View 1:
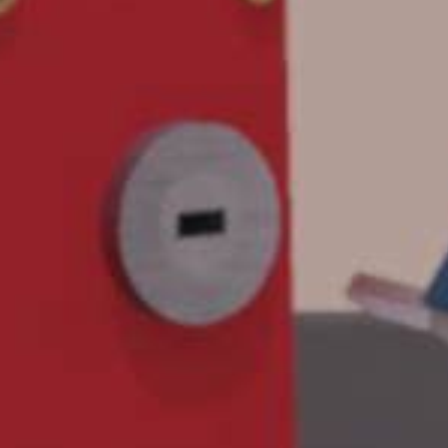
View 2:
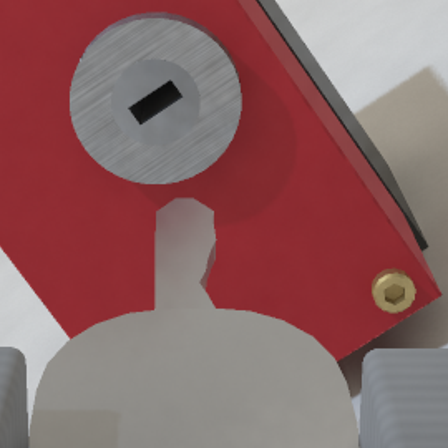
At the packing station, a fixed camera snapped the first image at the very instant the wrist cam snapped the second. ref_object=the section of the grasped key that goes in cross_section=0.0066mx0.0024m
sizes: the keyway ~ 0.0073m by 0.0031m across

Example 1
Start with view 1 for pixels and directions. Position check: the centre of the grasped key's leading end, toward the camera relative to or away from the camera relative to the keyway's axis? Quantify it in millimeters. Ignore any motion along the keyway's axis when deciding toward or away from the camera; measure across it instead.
Away, 2.1 mm
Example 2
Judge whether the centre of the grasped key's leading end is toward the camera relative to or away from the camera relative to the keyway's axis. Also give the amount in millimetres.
Away, 2.1 mm
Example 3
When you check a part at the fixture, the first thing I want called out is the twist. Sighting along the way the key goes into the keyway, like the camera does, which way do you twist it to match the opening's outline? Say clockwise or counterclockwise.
counterclockwise
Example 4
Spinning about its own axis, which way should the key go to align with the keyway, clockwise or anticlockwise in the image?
It should go anticlockwise.
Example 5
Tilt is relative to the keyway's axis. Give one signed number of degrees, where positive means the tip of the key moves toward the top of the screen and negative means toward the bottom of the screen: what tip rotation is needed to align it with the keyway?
-6.6
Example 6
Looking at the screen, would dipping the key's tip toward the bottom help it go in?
Yes
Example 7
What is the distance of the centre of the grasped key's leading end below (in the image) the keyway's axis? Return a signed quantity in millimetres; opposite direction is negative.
+6.0
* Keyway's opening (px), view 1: [201, 223]
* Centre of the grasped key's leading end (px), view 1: [352, 289]
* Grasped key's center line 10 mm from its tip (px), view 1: [412, 306]
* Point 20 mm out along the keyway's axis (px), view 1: [312, 232]
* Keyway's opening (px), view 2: [155, 102]
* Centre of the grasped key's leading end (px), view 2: [184, 207]
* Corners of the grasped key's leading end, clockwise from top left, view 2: [175, 198], [192, 198], [192, 216], [175, 216]
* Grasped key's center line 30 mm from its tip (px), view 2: [191, 384]
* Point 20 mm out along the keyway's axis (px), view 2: [148, 153]
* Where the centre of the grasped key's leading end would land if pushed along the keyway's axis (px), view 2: [187, 133]
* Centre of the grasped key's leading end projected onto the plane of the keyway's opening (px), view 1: [209, 274]
